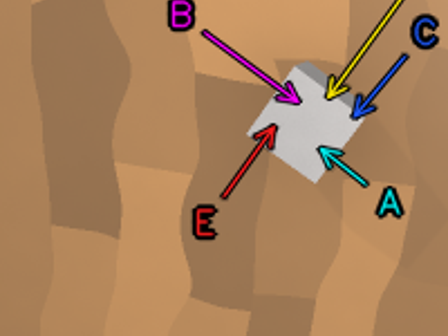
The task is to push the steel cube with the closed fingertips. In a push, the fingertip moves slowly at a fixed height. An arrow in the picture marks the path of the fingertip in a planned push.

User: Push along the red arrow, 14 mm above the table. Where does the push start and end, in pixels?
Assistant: From [223, 196] to [273, 127]

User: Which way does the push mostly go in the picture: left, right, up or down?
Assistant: up

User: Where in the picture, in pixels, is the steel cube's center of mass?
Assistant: [311, 119]

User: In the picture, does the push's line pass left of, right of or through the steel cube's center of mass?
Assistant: Left of it

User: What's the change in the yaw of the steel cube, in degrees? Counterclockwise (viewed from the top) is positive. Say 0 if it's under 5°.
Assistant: -16
